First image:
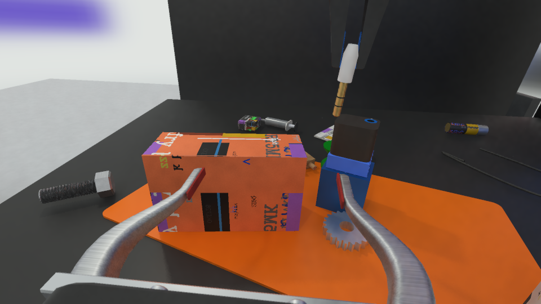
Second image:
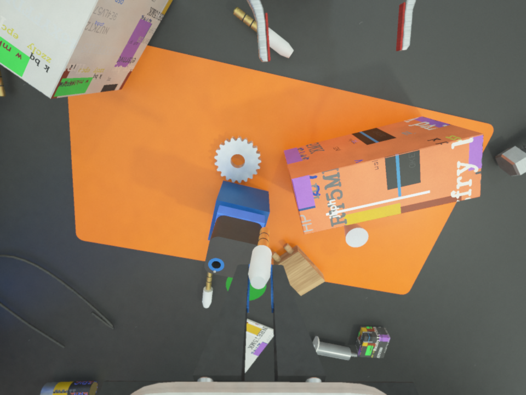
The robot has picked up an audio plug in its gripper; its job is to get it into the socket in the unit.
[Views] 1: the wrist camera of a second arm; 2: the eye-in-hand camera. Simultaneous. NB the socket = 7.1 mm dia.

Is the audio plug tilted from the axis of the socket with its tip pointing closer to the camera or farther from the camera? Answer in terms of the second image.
farther
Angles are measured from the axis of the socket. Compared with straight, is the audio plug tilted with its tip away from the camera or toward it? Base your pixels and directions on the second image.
It's tilted with its tip away from the camera.
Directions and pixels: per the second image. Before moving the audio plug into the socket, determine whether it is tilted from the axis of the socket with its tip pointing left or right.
right
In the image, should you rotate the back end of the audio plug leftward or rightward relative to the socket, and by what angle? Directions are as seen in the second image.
Rightward, 4°
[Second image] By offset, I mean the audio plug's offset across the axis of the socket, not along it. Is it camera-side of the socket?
Yes.
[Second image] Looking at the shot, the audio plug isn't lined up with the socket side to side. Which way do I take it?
Left
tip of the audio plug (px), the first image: (336, 115)
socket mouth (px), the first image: (370, 120)
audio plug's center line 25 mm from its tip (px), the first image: (342, 87)
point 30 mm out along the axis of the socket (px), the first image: (377, 90)
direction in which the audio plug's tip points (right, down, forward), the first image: [-0.09, 0.84, 0.53]
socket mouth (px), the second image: (216, 264)
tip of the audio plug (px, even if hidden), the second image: (264, 230)
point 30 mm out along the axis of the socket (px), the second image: (209, 292)
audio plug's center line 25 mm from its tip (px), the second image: (262, 249)
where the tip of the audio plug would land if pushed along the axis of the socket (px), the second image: (264, 220)
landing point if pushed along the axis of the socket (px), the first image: (333, 130)
